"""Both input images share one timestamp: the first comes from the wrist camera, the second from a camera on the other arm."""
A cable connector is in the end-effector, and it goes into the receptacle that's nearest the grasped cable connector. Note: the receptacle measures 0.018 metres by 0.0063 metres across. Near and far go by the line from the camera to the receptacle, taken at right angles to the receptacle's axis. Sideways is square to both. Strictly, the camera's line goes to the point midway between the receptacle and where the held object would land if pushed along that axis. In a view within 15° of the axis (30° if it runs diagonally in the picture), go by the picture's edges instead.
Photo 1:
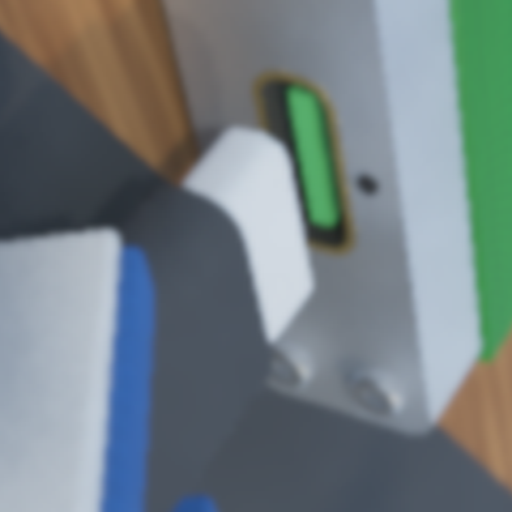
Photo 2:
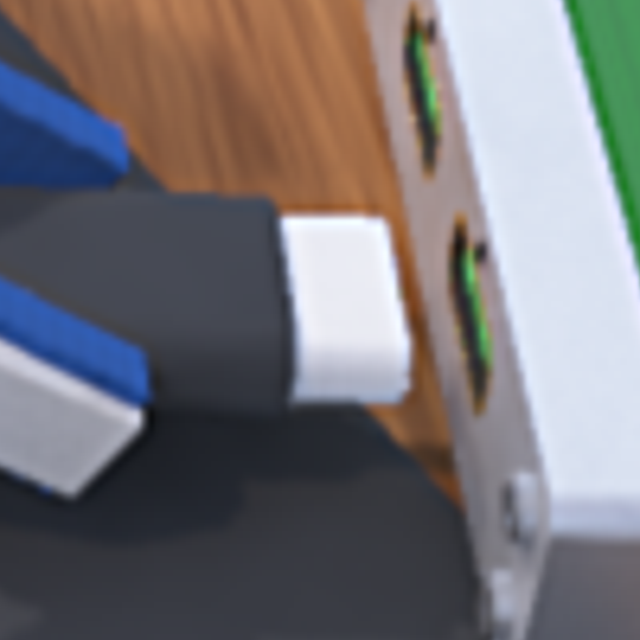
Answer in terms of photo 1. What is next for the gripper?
It's lined up and straight, so guide it straight in.
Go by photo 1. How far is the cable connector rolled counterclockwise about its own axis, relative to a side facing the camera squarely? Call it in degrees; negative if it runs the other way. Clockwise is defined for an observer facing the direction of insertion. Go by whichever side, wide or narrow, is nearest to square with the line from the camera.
35
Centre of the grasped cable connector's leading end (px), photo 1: [269, 213]
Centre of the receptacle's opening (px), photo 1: [305, 166]
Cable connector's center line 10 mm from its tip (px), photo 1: [206, 295]
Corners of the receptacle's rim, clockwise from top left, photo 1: [256, 72], [324, 88], [351, 254], [289, 236]
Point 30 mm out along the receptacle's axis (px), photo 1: [110, 418]
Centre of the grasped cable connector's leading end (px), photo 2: [391, 309]
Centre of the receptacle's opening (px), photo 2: [469, 312]
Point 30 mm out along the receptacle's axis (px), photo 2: [85, 298]
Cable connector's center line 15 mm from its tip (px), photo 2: [199, 303]
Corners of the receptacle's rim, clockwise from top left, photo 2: [460, 207], [493, 359], [479, 420], [447, 268]
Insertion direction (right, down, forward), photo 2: [1.00, 0.04, 0.04]
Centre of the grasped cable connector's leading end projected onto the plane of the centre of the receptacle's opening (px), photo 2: [469, 312]
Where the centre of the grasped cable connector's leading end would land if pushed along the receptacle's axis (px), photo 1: [305, 167]
